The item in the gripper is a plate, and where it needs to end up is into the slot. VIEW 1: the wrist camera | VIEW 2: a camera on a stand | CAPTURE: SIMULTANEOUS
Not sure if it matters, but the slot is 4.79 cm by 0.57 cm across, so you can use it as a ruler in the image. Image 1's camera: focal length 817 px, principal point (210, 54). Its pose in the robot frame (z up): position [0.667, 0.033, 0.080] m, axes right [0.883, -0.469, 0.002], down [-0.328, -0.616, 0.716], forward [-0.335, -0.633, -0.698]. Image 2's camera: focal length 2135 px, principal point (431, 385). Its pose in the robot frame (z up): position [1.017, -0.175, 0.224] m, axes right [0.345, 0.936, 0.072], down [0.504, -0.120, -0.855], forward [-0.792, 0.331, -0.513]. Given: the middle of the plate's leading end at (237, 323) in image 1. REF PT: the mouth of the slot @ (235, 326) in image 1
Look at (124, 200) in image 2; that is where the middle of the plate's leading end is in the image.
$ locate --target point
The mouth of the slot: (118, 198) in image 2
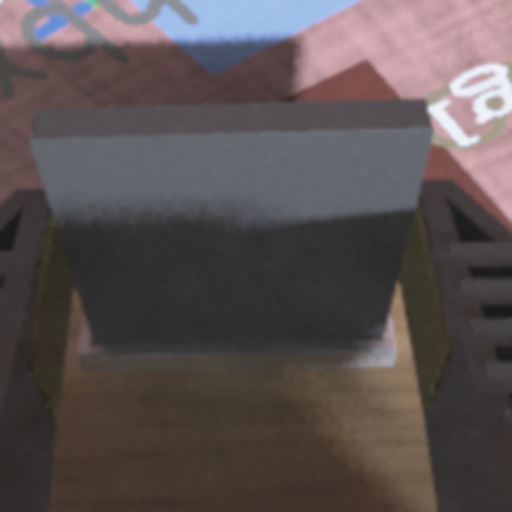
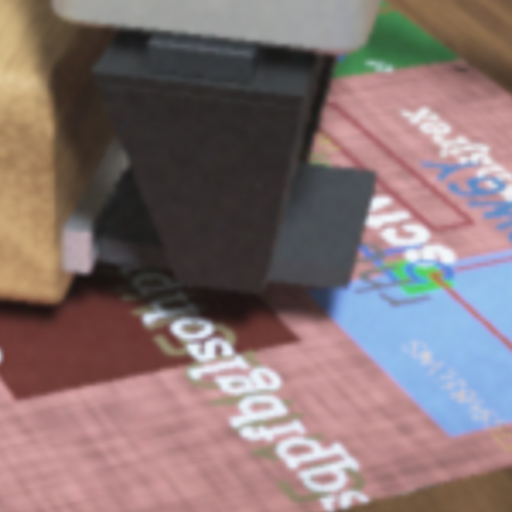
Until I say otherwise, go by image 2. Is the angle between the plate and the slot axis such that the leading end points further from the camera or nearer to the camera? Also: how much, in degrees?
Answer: 1° nearer
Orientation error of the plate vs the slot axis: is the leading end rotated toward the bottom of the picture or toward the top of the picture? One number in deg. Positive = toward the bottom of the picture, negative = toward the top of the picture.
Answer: 0
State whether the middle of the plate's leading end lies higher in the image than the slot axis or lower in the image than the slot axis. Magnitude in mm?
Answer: 0.1 mm lower
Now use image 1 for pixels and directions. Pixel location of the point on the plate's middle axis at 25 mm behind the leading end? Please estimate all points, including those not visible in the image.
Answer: (234, 240)
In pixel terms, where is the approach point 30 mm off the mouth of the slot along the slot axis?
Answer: (233, 227)
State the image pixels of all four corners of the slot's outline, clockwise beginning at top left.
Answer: (92, 313), (379, 308), (384, 340), (89, 346)
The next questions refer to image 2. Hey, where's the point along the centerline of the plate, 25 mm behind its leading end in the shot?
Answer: (239, 213)
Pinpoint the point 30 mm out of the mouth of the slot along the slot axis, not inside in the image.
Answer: (256, 214)
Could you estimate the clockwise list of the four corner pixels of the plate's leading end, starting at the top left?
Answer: (147, 144), (147, 164), (99, 260), (99, 239)
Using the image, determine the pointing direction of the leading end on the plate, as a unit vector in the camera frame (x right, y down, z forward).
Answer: [-0.99, -0.12, 0.04]
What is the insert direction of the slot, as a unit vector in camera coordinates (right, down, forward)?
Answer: [-0.99, -0.11, 0.05]
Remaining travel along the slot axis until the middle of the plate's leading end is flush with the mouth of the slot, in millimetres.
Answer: 1.3 mm
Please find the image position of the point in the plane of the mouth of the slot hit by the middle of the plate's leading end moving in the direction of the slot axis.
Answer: (118, 199)
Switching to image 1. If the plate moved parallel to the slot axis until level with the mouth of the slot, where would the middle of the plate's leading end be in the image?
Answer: (237, 326)
